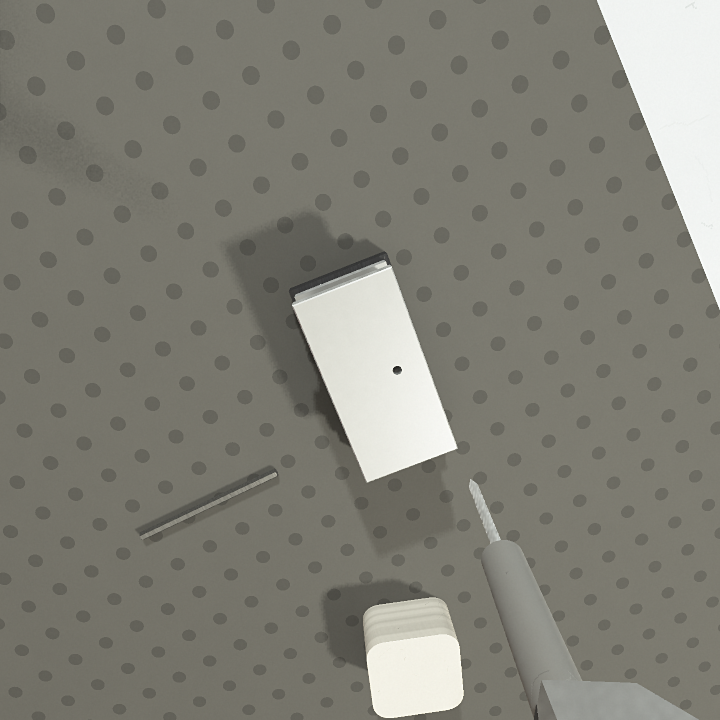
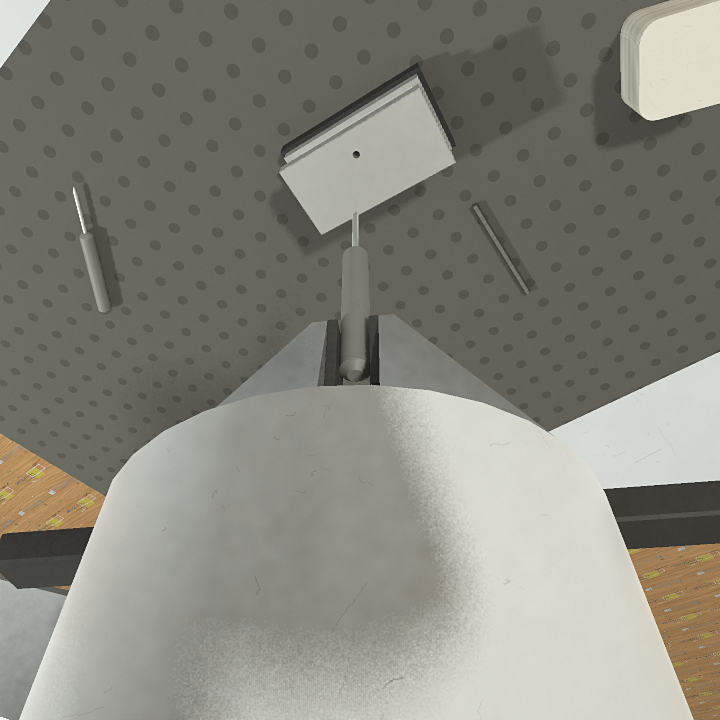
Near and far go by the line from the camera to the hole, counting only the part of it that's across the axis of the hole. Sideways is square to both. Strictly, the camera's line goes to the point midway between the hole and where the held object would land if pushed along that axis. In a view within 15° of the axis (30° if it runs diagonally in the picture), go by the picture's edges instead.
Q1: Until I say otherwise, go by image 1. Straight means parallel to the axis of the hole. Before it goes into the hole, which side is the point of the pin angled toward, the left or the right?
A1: It's angled toward the right.
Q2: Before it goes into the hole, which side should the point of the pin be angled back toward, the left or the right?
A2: It should be angled back toward the left.
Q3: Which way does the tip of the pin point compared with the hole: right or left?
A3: Right
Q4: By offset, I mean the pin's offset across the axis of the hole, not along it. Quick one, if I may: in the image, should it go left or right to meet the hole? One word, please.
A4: left
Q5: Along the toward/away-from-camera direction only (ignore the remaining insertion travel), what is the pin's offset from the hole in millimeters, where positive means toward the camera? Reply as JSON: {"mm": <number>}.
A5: {"mm": -6}
